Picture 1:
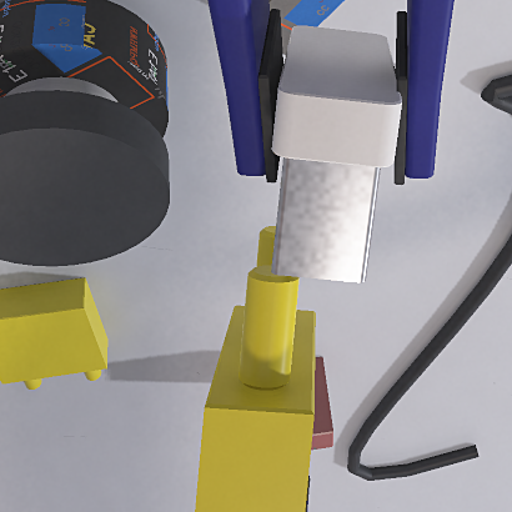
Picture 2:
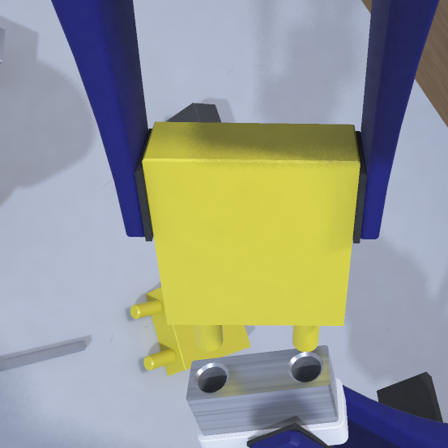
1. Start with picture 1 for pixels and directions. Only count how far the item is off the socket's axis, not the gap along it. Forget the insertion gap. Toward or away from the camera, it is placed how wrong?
Too much toward the camera

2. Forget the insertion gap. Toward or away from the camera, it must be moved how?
Away from the camera

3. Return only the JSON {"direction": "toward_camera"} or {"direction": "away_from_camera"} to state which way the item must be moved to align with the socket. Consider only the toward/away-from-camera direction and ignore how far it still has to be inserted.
{"direction": "away_from_camera"}

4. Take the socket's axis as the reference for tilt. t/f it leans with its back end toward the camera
true

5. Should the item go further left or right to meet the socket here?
right

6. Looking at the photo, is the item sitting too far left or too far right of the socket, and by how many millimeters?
Too far left, 6 mm

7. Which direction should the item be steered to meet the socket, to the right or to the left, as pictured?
It should be steered to the right.
